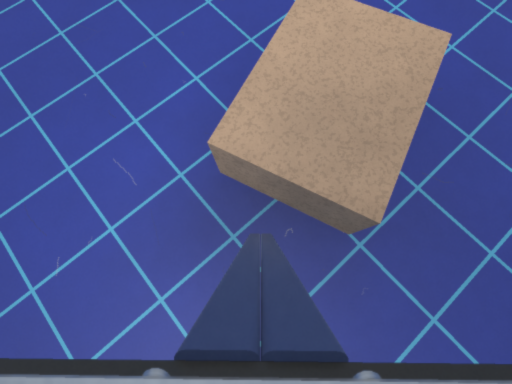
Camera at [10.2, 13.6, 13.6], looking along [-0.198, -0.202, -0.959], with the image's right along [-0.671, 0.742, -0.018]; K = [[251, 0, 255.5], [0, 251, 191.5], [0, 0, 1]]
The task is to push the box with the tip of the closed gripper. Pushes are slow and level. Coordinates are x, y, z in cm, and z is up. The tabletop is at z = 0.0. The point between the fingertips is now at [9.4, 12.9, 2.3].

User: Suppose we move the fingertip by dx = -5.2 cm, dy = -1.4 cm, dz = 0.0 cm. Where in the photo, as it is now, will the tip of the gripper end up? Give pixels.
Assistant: [310, 141]

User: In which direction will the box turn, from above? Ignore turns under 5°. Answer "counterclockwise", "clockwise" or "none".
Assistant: none

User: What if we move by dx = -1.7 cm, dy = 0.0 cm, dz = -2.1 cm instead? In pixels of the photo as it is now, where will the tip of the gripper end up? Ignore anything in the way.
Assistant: [281, 219]
